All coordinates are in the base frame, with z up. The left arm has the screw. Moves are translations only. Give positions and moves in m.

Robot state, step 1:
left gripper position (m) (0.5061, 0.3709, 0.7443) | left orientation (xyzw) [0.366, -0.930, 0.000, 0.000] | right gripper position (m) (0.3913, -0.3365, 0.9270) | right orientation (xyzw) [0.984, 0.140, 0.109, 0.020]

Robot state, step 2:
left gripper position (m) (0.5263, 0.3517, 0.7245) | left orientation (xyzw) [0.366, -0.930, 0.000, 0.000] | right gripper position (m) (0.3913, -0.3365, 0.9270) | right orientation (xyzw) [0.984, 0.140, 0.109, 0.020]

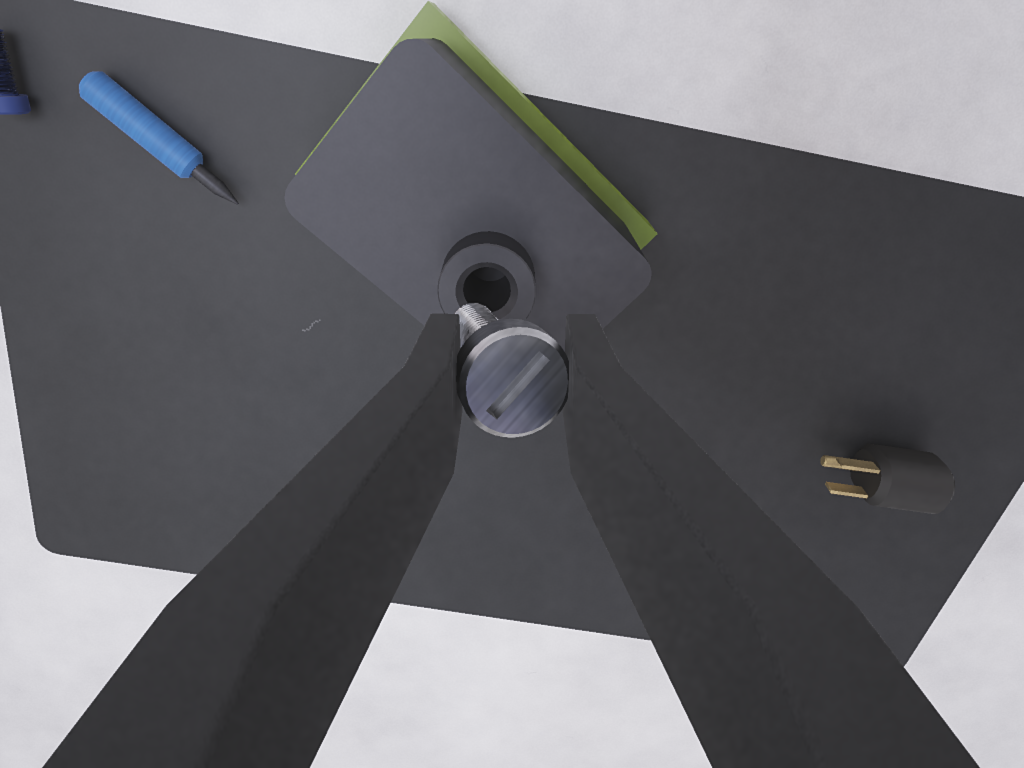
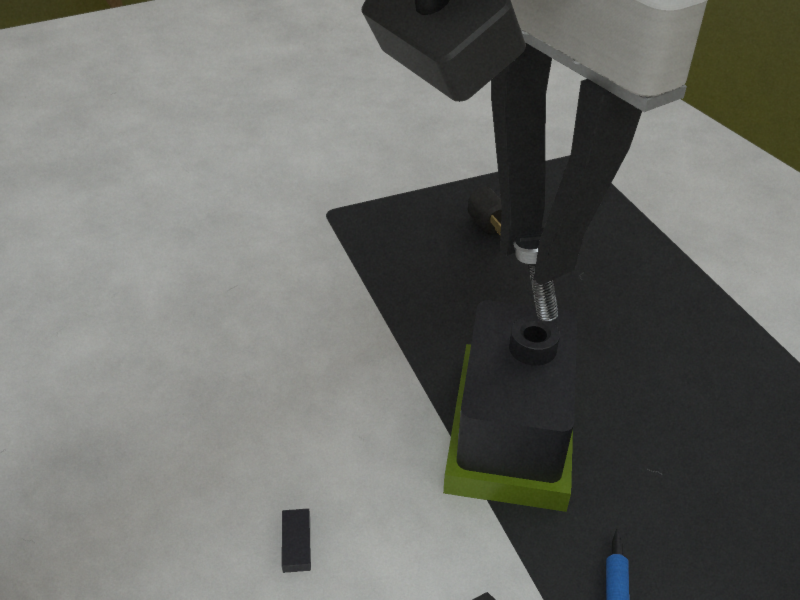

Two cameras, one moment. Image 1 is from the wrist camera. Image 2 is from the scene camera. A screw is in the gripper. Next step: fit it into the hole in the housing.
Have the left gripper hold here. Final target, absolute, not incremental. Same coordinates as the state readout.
(0.5263, 0.3517, 0.7245)

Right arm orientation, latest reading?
[0.984, 0.140, 0.109, 0.020]
